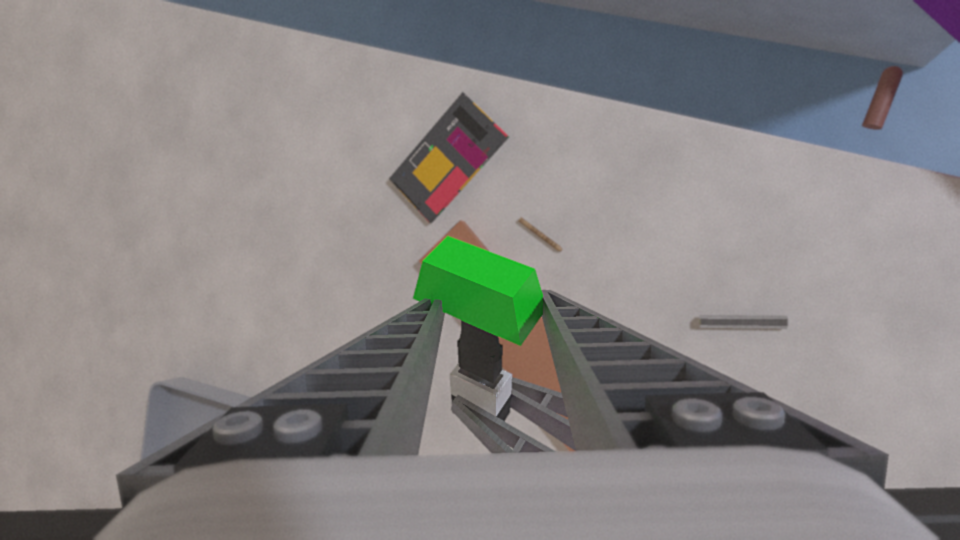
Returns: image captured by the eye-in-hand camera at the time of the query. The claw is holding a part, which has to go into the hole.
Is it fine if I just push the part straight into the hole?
Yes. It's lined up and straight, so slide it straight in.

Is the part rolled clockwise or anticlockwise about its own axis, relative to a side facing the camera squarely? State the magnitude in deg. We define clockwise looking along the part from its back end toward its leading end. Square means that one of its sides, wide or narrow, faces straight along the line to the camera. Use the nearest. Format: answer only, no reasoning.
clockwise, 32°

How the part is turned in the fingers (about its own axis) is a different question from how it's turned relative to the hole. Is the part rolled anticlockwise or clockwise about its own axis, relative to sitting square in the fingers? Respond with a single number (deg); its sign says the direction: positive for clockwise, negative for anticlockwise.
31
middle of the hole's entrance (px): (480, 373)
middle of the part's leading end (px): (480, 369)
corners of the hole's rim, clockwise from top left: (467, 358), (504, 375), (493, 389), (457, 371)
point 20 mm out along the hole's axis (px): (479, 335)
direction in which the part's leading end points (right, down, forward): [0.01, 0.74, 0.67]
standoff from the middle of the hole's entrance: 2 mm
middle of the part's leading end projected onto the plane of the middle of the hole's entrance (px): (480, 373)
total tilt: 0°
